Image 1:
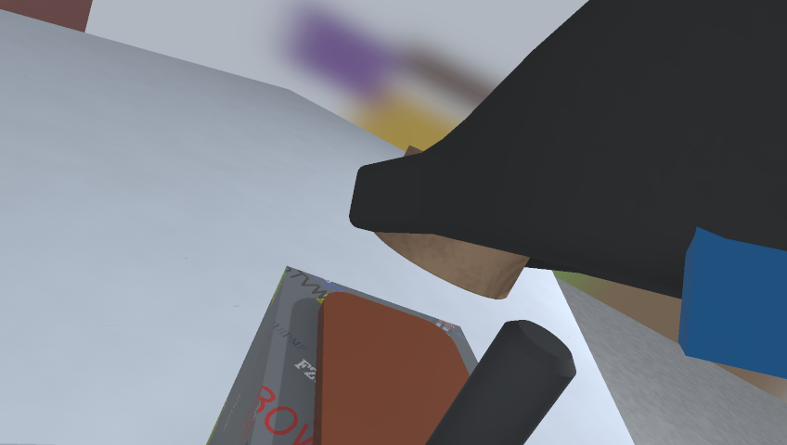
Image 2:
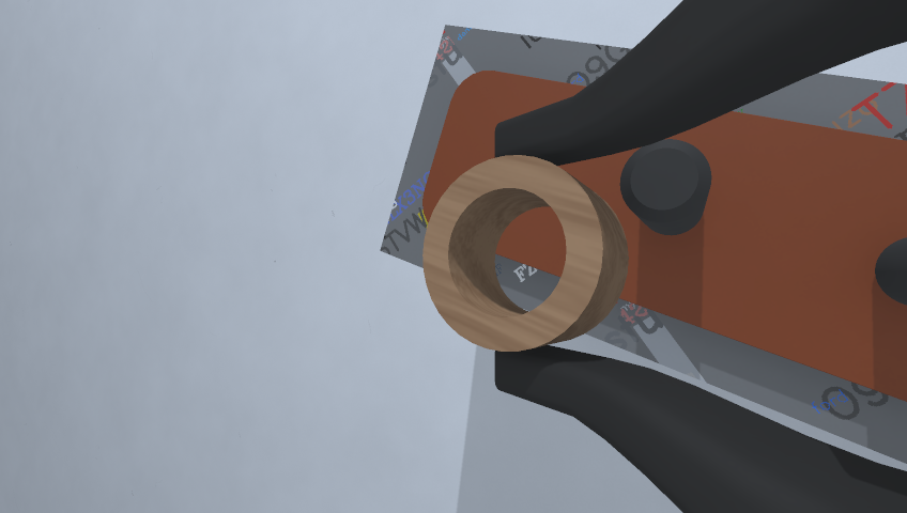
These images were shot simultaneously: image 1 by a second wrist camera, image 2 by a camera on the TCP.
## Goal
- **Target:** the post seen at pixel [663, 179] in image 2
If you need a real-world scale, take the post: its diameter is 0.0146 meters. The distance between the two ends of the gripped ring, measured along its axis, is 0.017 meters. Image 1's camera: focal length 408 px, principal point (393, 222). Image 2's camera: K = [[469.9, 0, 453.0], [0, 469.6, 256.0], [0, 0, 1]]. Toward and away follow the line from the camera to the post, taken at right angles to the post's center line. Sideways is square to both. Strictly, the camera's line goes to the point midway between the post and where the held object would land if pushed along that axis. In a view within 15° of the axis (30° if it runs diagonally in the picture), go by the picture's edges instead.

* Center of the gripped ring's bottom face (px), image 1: (437, 257)
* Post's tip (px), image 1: (545, 338)
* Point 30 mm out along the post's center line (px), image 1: (644, 195)
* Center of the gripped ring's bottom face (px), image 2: (543, 260)
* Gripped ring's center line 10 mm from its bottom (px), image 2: (521, 255)
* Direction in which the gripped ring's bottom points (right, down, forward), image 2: [0.53, 0.08, 0.85]
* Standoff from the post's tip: 2 mm
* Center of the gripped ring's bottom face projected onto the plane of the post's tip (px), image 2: (545, 260)
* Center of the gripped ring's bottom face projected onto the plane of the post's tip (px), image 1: (433, 264)

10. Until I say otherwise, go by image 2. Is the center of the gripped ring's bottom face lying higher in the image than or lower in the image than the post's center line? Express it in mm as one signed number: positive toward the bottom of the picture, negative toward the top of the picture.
14

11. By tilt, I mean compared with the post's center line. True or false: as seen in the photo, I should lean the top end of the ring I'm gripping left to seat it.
False

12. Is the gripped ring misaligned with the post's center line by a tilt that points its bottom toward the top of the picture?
No

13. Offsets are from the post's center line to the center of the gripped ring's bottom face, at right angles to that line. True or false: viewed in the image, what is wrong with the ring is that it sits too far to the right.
False

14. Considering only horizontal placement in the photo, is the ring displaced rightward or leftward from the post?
It's displaced leftward.

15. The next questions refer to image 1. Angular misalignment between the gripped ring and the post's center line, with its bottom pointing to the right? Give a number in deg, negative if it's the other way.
2.1

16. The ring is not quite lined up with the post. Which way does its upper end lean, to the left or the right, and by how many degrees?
To the left, 2.1°

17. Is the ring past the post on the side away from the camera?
Yes

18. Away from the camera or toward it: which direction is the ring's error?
Away from the camera.
